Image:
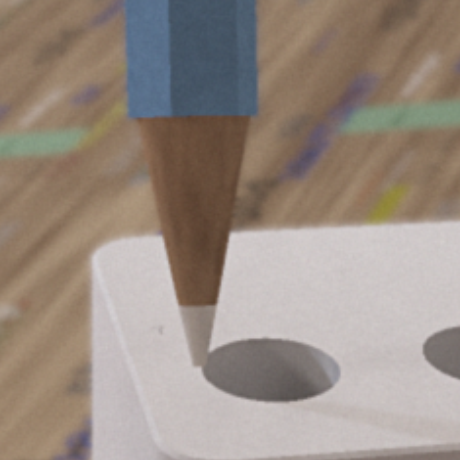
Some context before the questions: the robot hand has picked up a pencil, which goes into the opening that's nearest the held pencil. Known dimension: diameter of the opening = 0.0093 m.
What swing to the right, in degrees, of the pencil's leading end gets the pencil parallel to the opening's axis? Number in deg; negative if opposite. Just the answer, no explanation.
-3.5
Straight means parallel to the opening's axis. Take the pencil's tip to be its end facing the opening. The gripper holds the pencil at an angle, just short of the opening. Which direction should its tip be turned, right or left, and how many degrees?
Left, 3.5 degrees
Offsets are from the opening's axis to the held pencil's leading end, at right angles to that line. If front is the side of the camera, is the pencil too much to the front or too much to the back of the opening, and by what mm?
Too much to the front, 2.1 mm.
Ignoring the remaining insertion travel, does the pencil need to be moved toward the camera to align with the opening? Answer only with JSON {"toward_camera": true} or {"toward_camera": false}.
{"toward_camera": false}
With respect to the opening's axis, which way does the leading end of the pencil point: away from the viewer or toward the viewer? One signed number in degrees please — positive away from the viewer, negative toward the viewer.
-20.7
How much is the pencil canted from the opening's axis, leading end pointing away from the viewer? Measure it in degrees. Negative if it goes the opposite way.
-20.7
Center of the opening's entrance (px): (270, 369)
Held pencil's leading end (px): (199, 366)
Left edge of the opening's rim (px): (201, 366)
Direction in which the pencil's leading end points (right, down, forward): [0.02, 0.99, 0.10]
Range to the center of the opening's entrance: 12.2 cm
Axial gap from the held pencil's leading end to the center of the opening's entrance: 1.1 mm
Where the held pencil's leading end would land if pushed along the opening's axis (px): (198, 380)
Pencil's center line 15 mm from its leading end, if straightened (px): (205, 150)
